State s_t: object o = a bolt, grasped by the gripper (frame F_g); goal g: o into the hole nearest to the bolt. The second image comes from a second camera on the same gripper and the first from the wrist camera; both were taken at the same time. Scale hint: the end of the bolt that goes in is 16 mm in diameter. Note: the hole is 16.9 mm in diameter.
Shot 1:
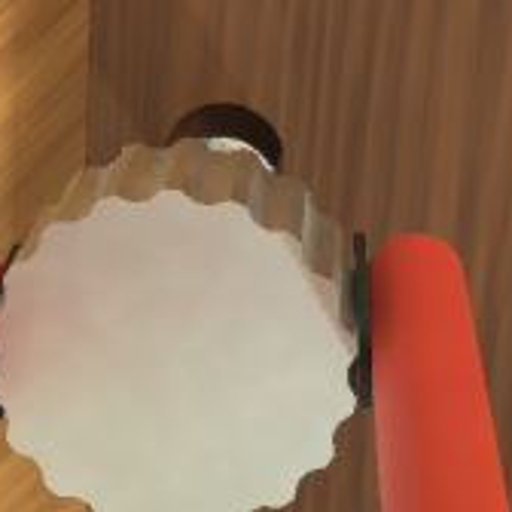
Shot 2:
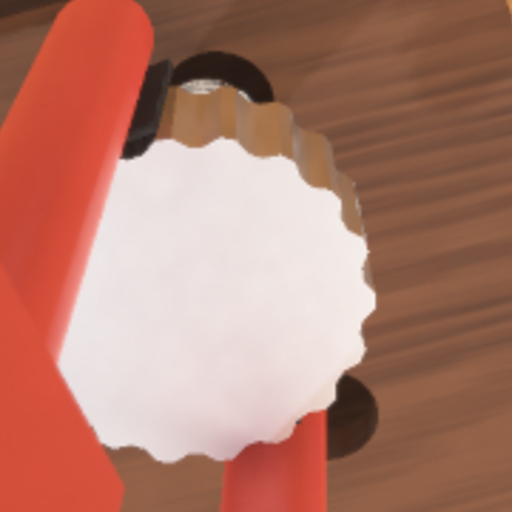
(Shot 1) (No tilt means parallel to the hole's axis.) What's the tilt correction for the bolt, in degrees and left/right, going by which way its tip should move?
3° left

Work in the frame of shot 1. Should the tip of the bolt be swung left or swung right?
It should be swung left.

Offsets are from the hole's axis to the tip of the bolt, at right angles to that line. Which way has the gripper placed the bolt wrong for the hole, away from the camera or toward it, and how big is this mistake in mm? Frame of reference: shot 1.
Away from the camera, 1.1 mm.

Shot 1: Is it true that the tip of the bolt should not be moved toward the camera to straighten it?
No

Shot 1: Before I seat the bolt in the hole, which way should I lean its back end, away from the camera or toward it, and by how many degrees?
Away from the camera, by 4 degrees.

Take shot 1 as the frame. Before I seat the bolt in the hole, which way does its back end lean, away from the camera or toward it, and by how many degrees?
Toward the camera, by 4 degrees.
